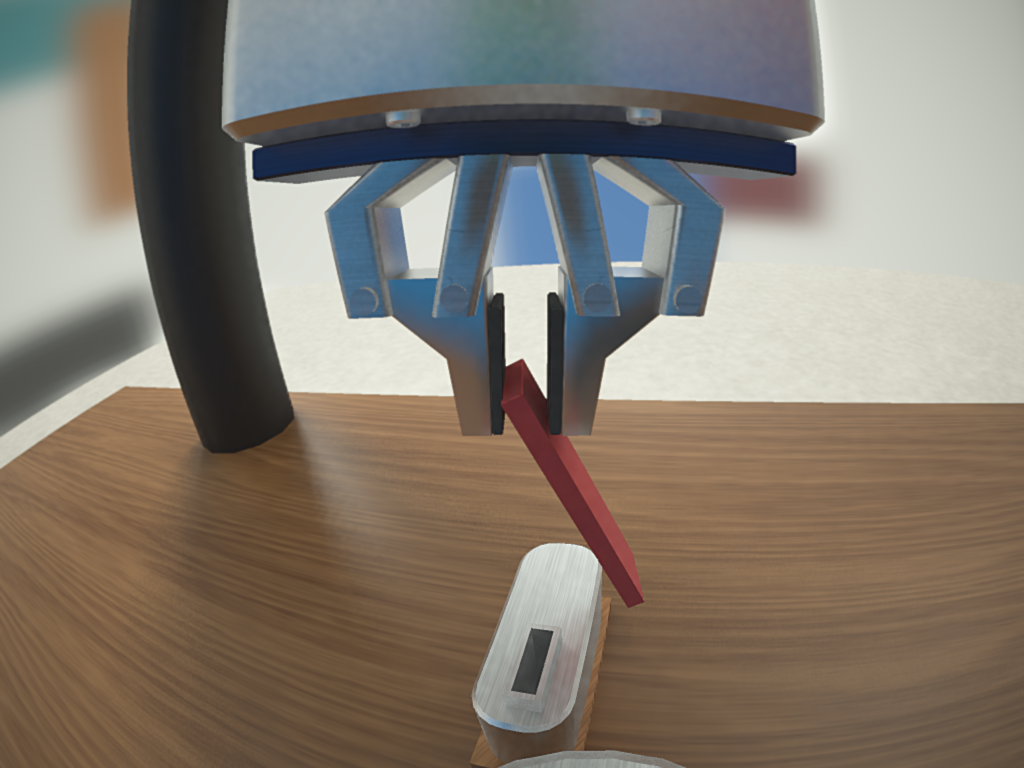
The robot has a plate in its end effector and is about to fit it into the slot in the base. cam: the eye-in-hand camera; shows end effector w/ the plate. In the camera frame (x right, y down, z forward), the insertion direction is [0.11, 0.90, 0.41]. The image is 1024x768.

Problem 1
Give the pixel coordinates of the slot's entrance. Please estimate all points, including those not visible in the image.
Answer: [533, 659]
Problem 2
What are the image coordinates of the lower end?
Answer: [631, 580]
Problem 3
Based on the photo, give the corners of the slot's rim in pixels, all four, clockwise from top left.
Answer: [531, 627], [553, 630], [535, 694], [510, 690]
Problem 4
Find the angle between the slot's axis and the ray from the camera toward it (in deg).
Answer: 33 degrees
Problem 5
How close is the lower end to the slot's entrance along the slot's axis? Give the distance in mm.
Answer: 3.5 mm
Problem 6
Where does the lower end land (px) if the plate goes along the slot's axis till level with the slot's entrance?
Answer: [630, 589]
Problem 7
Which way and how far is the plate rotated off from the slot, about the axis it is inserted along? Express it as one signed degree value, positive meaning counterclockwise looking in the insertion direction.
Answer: +14°
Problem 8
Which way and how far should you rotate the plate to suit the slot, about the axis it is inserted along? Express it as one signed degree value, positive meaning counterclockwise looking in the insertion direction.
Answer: -14°
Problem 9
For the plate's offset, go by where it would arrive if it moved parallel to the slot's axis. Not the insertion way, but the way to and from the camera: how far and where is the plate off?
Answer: 21.1 mm too far from the camera
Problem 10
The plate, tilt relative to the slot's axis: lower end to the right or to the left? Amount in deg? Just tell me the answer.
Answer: Right, 22 degrees
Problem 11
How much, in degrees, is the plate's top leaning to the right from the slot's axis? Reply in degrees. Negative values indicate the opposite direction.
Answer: -22
